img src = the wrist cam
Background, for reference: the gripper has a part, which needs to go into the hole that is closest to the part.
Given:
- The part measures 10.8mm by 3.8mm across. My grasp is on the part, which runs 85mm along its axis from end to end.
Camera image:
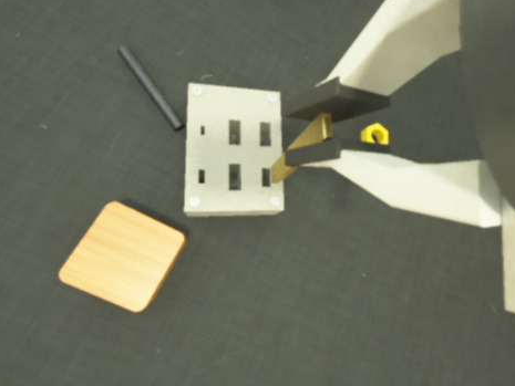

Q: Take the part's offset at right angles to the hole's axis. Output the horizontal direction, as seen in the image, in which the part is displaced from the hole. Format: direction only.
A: right
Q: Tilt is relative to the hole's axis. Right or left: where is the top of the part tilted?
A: right
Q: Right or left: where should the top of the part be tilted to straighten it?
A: left
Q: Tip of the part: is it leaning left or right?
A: Left.
